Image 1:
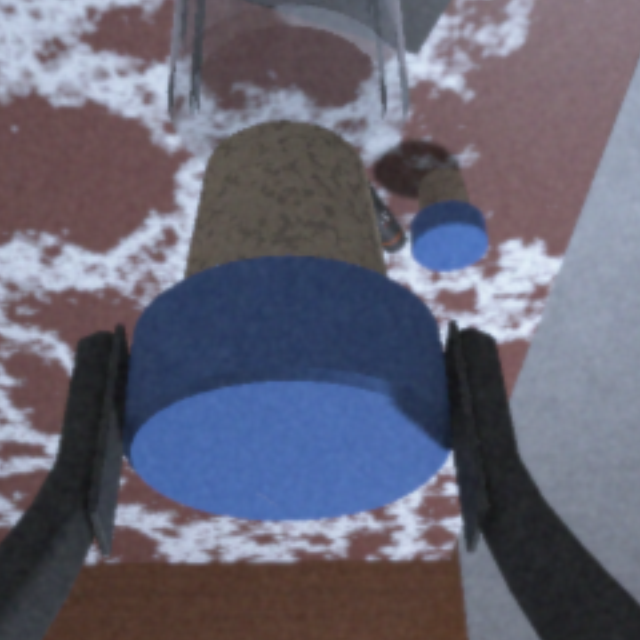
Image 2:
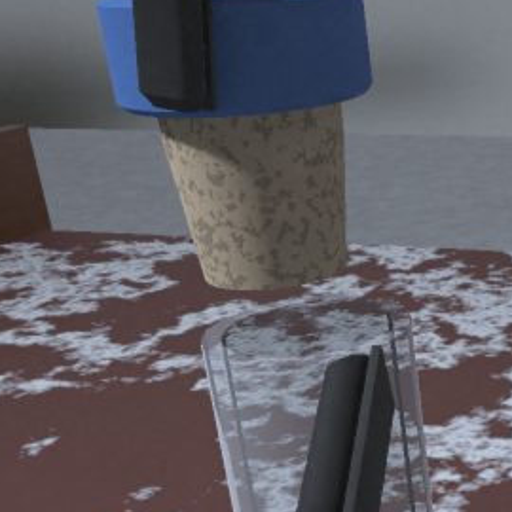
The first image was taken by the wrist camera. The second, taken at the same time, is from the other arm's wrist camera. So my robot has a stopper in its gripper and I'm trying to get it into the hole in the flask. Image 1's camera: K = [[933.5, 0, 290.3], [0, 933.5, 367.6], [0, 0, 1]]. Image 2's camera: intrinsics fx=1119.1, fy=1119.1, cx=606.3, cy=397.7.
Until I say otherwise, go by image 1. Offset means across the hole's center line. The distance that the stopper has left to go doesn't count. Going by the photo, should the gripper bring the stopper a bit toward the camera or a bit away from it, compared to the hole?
A bit toward the camera, 4.4 mm.
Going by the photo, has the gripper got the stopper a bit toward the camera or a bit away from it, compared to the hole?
A bit away from the camera, 4.4 mm.
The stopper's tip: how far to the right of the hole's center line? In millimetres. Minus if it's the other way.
-0.5
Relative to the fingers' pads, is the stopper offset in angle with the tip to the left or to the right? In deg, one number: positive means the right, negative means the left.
0
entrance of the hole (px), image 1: [288, 107]
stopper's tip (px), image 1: [285, 181]
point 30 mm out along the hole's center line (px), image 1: [290, 281]
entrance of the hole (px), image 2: [307, 327]
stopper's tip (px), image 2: [276, 268]
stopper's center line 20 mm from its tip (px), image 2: [256, 143]
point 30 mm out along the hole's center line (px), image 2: [279, 141]
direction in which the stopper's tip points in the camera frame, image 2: [0.04, 0.91, 0.40]
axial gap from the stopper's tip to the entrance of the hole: 9.5 mm
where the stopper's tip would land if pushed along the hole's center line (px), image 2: [285, 324]
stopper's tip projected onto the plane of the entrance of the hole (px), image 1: [284, 131]
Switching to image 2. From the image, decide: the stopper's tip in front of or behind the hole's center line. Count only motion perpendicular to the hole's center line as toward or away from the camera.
behind
